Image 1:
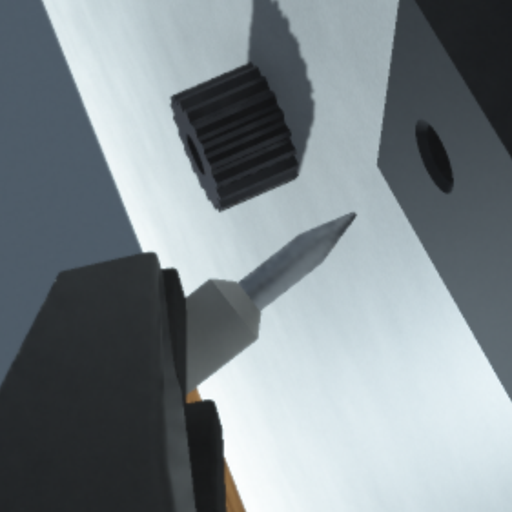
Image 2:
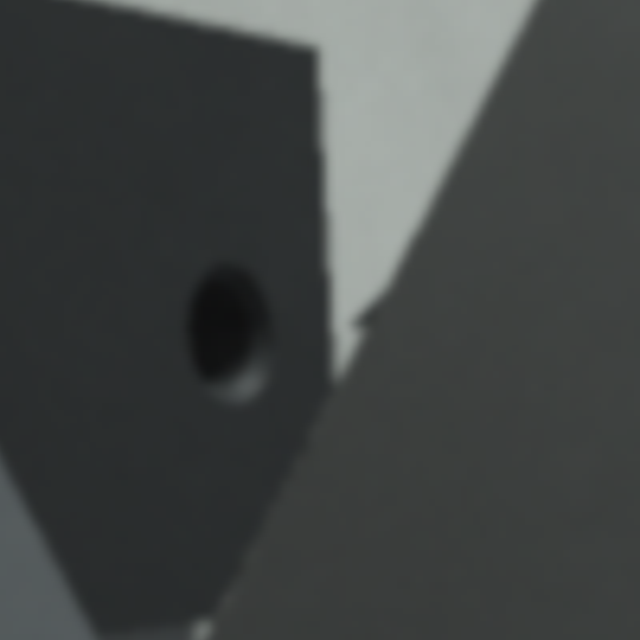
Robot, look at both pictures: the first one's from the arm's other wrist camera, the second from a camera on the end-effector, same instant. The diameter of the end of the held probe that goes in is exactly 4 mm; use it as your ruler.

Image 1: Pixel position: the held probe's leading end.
x=355, y=213

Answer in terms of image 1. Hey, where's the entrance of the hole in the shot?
x=434, y=156

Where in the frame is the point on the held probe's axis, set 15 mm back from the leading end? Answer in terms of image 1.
x=244, y=301

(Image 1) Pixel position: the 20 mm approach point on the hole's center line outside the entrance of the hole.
x=265, y=230

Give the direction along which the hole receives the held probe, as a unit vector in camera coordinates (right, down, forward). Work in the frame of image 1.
[0.91, -0.41, 0.07]

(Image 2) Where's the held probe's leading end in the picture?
x=353, y=325

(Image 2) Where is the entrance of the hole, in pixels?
x=231, y=332

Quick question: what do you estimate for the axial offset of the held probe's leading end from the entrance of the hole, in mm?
10.8

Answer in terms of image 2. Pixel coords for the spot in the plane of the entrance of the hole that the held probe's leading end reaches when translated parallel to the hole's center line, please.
x=204, y=341

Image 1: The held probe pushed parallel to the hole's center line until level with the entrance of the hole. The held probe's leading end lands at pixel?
x=446, y=173

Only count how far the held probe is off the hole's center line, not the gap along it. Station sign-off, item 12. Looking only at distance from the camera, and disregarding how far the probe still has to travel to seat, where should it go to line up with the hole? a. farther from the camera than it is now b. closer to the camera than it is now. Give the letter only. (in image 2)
a

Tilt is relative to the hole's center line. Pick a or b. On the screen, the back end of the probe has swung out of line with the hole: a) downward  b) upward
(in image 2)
b

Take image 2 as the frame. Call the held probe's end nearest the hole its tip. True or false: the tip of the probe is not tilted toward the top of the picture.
True

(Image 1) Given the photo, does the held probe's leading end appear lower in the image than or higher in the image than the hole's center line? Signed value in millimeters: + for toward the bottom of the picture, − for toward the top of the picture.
2.2
